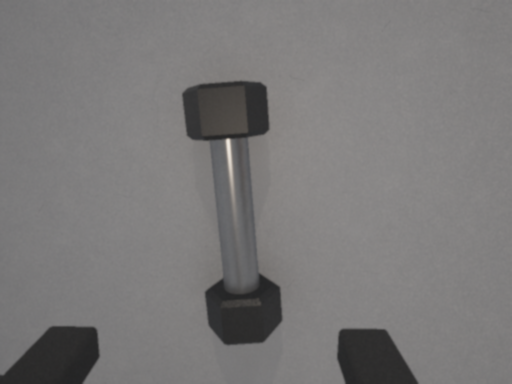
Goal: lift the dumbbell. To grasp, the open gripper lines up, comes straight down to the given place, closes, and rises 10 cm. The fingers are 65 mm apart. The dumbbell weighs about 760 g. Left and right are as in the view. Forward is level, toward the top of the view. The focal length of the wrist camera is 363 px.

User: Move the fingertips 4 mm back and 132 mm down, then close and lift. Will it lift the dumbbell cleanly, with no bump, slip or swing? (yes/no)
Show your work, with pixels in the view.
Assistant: Open fingertips: [187, 219] and [291, 220]
Their height above the table: 30 mm
Way in: clear.
The fingers overlap it by 4 mm from their tips.
They meet a corner or a slope.
That's too steep for friction to hold.
Answer: no

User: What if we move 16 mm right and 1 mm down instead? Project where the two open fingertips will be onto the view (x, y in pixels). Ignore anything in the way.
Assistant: [160, 340] and [395, 342]

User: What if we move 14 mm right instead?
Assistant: [148, 342] and [387, 344]

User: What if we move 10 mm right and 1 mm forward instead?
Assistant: [135, 340] and [374, 342]

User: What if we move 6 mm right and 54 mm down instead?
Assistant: [167, 263] and [322, 264]

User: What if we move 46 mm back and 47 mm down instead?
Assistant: [155, 373] and [308, 374]

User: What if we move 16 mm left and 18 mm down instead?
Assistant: [73, 308] and [275, 310]

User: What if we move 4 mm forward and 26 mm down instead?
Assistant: [130, 287] and [321, 288]
